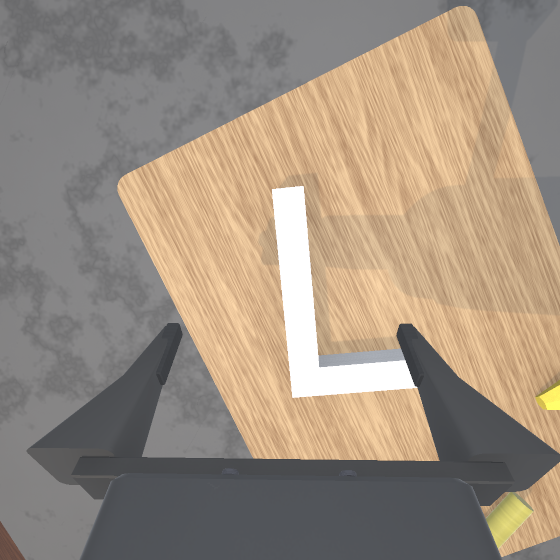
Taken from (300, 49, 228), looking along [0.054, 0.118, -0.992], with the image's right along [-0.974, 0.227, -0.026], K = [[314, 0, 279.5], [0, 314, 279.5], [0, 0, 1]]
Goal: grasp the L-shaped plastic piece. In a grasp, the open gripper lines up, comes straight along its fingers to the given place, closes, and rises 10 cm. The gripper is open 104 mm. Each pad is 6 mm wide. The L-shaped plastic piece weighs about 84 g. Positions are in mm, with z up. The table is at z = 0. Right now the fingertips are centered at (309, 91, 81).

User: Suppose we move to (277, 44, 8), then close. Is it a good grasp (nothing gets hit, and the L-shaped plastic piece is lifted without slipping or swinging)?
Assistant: Yes

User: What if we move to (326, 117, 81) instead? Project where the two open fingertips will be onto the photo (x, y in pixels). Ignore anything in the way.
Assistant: (164, 384) and (374, 386)

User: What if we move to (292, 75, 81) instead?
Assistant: (207, 288) and (428, 288)
